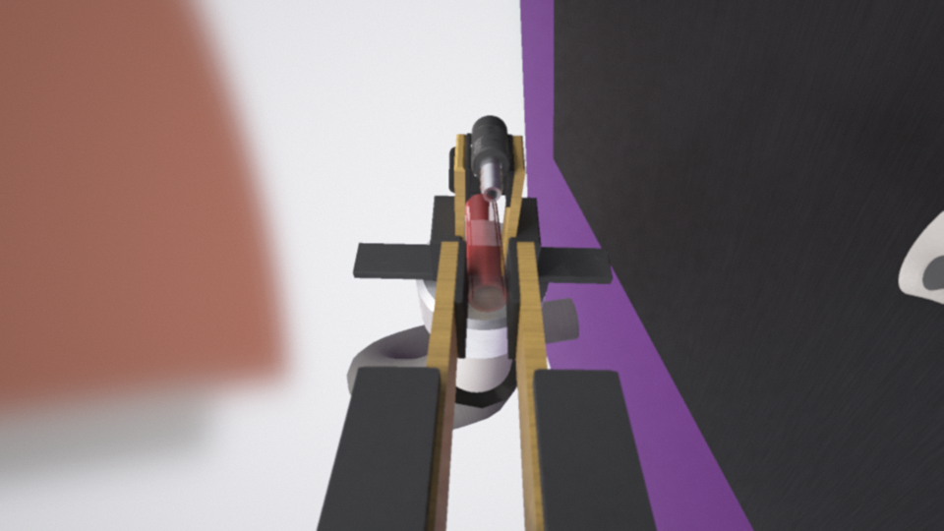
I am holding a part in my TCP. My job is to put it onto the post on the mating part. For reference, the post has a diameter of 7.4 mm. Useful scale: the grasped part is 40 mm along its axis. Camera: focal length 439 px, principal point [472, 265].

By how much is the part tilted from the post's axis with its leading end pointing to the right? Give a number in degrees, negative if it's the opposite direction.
-2
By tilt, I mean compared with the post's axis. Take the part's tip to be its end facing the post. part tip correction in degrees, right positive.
2
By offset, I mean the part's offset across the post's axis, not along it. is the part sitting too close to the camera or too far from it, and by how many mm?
too far from the camera, 0.6 mm
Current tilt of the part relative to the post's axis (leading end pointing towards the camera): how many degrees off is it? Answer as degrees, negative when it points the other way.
-1
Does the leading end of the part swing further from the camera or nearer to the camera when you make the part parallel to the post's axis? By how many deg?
1° nearer
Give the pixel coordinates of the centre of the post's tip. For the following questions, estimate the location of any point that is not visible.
[492, 194]
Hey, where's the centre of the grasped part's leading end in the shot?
[481, 207]
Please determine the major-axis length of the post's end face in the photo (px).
18
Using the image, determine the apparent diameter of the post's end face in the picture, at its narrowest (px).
15
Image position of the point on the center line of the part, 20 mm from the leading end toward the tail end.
[484, 246]
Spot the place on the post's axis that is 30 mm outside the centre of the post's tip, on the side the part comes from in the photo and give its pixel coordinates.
[494, 256]
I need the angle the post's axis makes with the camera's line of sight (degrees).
33
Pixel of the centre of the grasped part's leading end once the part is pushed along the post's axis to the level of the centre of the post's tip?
[481, 196]
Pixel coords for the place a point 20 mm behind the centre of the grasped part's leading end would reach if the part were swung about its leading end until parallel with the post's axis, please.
[482, 248]
